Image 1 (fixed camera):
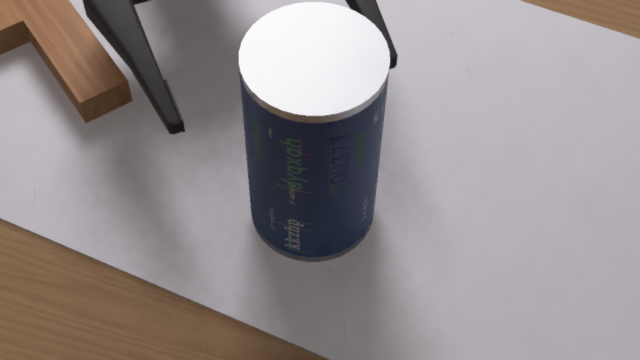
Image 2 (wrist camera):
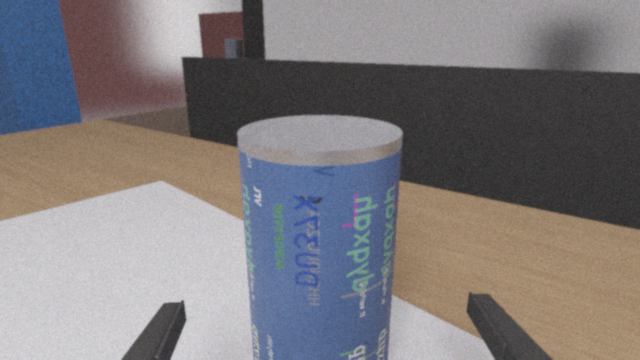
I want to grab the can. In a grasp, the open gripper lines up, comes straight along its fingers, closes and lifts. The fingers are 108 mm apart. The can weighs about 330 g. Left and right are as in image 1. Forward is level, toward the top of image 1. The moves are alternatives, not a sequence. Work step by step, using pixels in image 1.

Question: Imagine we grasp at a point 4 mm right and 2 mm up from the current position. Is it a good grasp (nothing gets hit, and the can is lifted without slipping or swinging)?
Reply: Open fingertips: (191, 123) and (392, 62)
Their height above the table: 63 mm
Way in: clear.
The fingers overlap it by 2 mm from their tips.
They only catch its edge, so the first finger pushes it aside.
Answer: No.

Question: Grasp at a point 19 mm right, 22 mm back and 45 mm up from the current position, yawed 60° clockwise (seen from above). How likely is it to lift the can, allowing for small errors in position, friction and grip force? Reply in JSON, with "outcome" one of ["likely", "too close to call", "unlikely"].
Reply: Open fingertips: (234, 15) and (423, 127)
Their height above the table: 105 mm
Way in: clear.
The fingers overlap it by 24 mm from their tips.
Width at the pads: 62 mm
Once gripped, the pads press on it about 20° from head-on.
Weight: about 330 g
Center of mass: (313, 140)
The pads can hold that.
Answer: {"outcome": "likely"}

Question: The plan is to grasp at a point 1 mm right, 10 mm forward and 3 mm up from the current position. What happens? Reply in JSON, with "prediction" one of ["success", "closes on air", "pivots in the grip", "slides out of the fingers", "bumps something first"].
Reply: Open fingertips: (187, 107) and (386, 48)
Their height above the table: 63 mm
Way in: clear.
Between the pads: nothing. They close 8 mm short of it.
Answer: {"prediction": "closes on air"}
